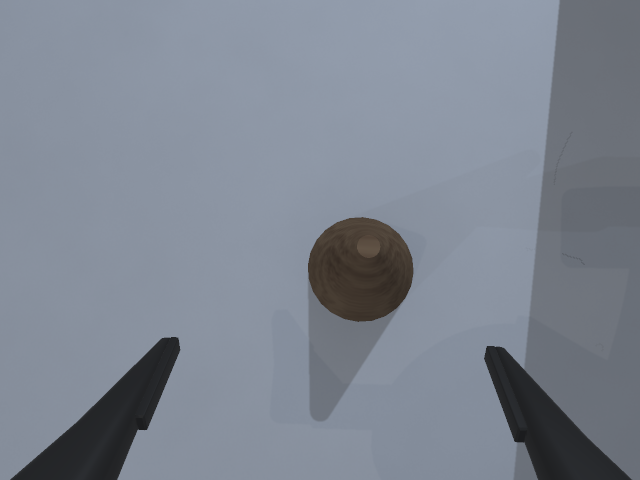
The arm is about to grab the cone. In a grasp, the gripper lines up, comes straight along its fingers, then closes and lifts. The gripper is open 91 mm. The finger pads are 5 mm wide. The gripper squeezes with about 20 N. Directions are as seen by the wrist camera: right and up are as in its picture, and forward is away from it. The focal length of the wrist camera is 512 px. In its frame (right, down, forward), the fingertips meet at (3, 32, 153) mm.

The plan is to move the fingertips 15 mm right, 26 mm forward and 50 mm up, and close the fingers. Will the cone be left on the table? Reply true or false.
true

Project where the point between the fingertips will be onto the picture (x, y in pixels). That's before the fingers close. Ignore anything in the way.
(372, 189)
